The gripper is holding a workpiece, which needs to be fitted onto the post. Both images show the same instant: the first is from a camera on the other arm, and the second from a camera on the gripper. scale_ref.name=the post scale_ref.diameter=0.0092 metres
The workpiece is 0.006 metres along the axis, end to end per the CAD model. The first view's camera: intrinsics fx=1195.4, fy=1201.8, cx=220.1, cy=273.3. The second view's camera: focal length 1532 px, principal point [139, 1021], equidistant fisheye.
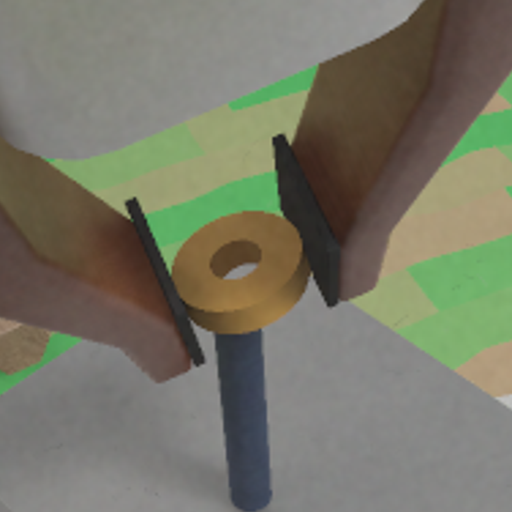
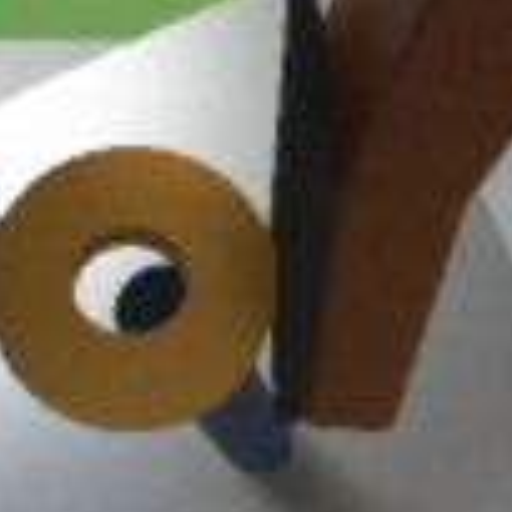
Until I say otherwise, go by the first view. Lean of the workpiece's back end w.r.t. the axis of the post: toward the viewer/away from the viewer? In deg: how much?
toward, 2°
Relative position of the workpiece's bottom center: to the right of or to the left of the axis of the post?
right
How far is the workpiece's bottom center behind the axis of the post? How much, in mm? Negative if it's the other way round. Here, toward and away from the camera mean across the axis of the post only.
0.6
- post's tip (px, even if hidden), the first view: [235, 299]
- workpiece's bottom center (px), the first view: [245, 283]
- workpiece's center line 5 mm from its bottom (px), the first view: [237, 265]
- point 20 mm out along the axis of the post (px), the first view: [228, 217]
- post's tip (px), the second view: [162, 308]
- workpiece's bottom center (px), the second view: [130, 298]
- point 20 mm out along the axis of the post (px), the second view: [109, 238]
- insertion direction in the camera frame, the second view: [0.21, -0.17, 0.96]
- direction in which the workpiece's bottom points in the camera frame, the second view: [-0.01, -0.21, 0.98]
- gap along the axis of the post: 3.4 mm
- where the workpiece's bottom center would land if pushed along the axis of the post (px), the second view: [138, 308]
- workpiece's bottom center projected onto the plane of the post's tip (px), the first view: [246, 296]
